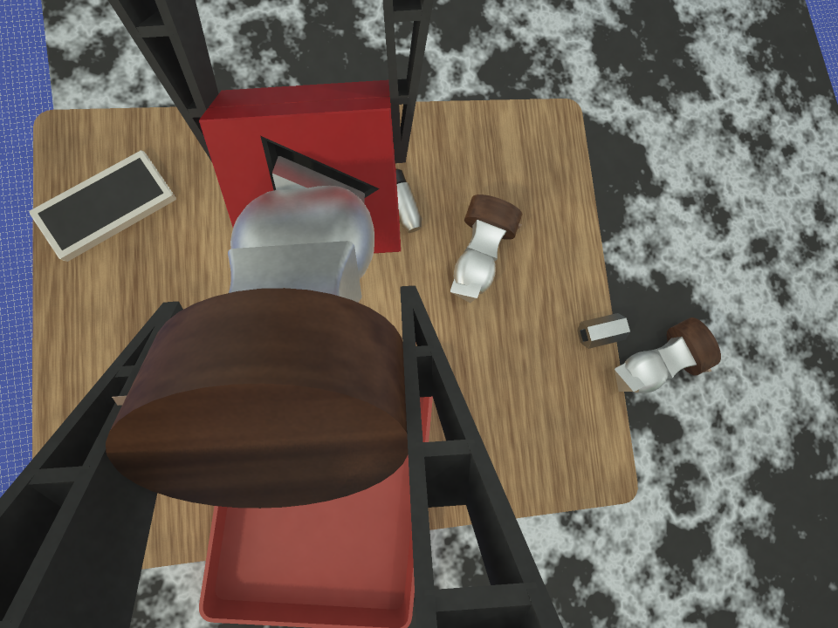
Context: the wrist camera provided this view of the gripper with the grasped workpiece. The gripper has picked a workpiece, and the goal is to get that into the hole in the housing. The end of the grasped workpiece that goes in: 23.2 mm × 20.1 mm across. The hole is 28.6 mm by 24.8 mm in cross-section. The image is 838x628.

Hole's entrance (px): (309, 193)
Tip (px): (314, 195)
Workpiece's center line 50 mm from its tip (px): (288, 318)
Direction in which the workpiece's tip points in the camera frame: [-0.06, -0.65, 0.76]
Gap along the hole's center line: 1.1 mm
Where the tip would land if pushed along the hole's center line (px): (314, 193)
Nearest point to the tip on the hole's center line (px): (309, 195)
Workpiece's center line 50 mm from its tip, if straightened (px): (287, 318)
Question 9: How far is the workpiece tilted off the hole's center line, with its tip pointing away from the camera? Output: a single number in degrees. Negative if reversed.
0
